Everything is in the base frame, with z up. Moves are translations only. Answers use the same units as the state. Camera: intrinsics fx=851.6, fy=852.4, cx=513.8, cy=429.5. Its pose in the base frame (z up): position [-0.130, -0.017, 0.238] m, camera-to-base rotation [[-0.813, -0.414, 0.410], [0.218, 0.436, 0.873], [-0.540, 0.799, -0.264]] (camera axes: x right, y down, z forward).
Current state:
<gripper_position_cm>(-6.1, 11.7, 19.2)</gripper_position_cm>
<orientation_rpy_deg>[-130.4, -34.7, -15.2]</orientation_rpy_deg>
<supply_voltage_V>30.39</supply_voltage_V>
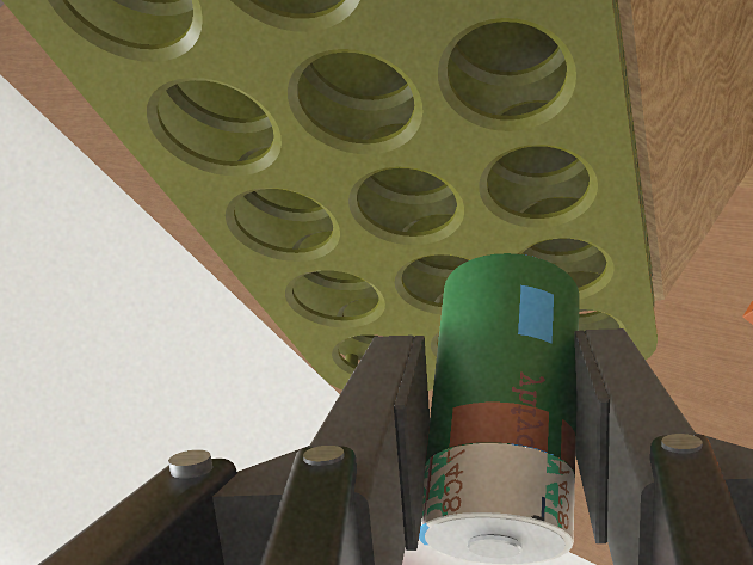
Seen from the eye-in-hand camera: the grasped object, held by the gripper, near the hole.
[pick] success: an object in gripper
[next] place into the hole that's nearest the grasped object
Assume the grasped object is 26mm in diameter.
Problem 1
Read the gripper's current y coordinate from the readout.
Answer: 11.7 cm
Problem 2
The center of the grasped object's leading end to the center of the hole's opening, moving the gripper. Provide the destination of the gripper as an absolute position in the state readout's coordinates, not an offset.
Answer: (-2.9, 11.6, 14.5)
